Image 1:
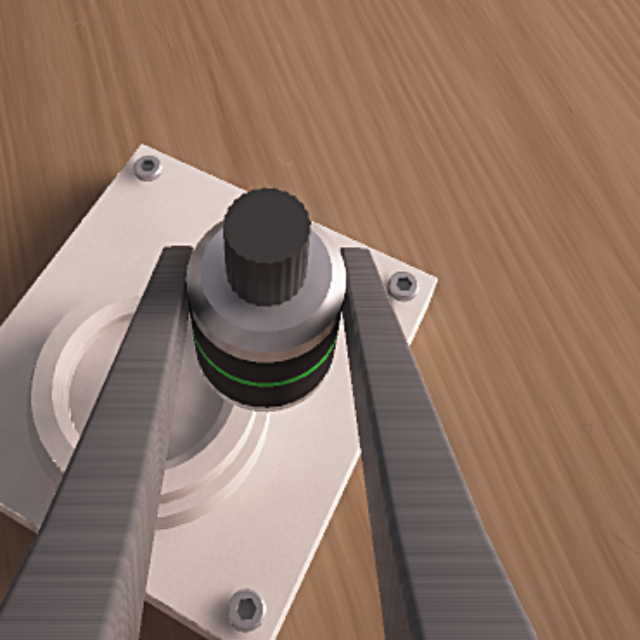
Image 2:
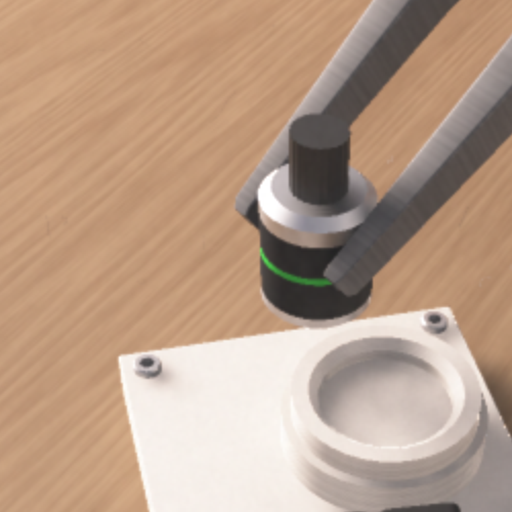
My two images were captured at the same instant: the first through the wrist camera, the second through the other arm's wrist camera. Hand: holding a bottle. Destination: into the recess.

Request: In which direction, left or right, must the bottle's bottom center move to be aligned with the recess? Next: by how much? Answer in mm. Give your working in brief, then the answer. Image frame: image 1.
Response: Bottom at [265, 348], recess at [145, 378]
Gap along the axis ≈ 11.2 mm
Pushed straight in, it lands at [265, 374]
Its miss has a component of 118.7 px right
Scale that way ≈ 5.88 px/mm
Offset = 118.7 / 5.88 = 20.2 mm
Answer: 20.2 mm left
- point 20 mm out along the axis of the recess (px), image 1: [131, 330]
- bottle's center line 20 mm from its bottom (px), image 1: [266, 292]
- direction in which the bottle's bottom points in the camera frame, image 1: [-0.02, 0.59, 0.81]
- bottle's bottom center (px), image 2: [316, 298]
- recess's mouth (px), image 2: [386, 390]
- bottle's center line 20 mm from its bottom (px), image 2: [318, 217]
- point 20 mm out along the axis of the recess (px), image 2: [392, 315]
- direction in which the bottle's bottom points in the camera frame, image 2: [-0.07, 0.65, 0.76]
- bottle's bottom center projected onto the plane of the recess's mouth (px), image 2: [315, 339]
